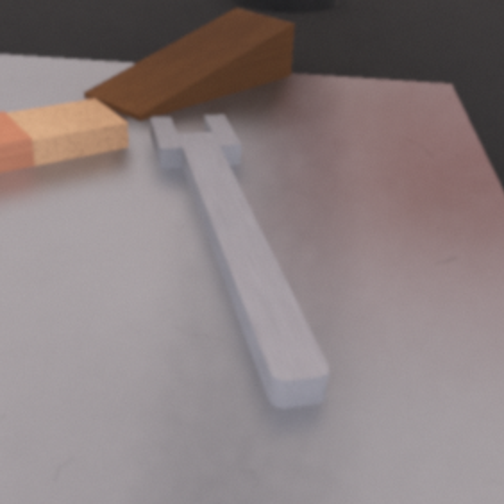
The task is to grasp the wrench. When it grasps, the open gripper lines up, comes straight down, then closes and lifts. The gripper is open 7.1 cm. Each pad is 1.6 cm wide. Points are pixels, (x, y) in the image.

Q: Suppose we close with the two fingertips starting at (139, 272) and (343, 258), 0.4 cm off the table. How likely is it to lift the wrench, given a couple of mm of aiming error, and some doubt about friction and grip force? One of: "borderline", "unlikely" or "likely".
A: likely
